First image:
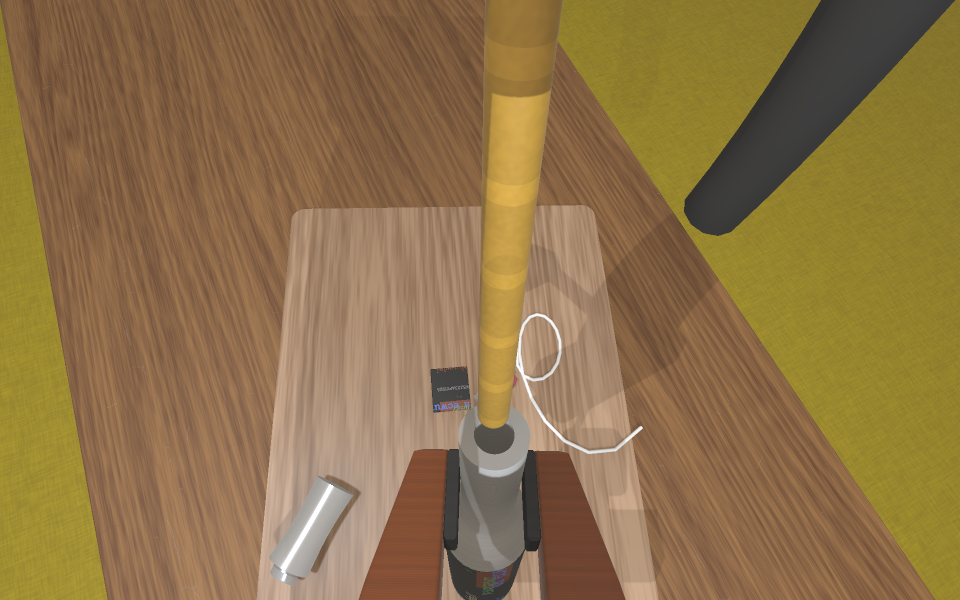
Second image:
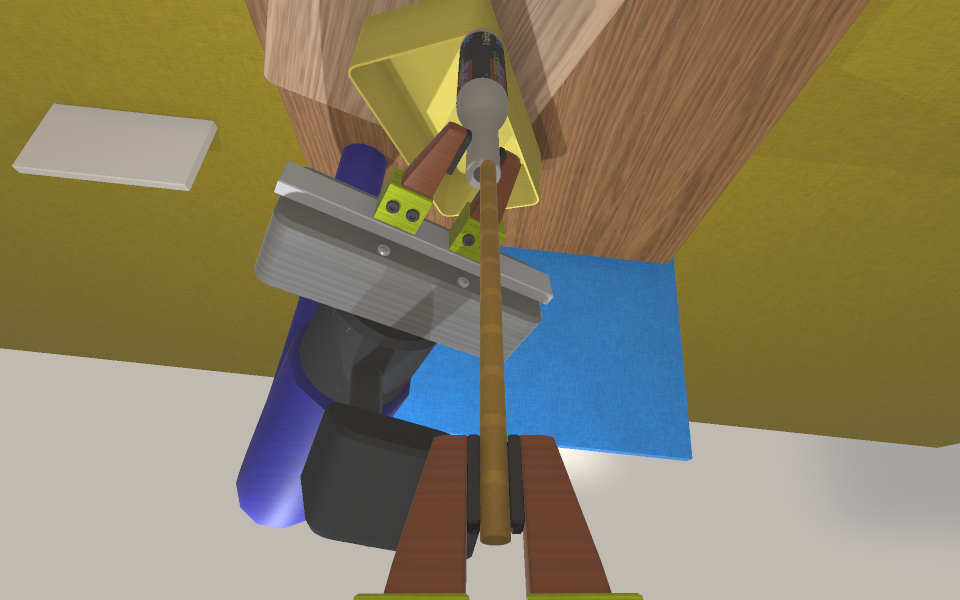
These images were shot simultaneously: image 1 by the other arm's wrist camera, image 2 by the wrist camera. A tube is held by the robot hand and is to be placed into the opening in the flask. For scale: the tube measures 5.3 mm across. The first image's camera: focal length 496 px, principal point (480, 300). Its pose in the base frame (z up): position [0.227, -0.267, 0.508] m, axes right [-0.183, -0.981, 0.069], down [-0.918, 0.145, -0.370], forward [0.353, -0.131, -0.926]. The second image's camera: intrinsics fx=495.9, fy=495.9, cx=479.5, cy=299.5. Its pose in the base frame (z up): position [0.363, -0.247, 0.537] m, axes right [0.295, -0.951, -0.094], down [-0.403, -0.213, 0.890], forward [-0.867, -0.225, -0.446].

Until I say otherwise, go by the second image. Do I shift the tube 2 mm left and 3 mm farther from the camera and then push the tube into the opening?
Yes. It's already straight, so go ahead.
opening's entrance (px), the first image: (494, 434)
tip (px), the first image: (493, 413)
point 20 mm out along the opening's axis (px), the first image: (499, 371)
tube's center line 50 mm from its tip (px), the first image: (511, 160)
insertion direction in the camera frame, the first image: [-0.01, 0.63, 0.78]
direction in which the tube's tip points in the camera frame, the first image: [-0.01, 0.63, 0.78]
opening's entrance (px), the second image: (483, 174)
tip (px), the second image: (488, 167)
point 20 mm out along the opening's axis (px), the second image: (483, 210)
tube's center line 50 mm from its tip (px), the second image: (490, 271)
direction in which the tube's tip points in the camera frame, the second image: [0.00, -0.73, 0.68]
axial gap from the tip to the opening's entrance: 0 mm
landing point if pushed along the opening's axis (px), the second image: (488, 166)
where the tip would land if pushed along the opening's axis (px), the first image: (493, 414)
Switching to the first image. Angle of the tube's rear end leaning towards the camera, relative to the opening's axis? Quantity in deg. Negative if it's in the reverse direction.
0
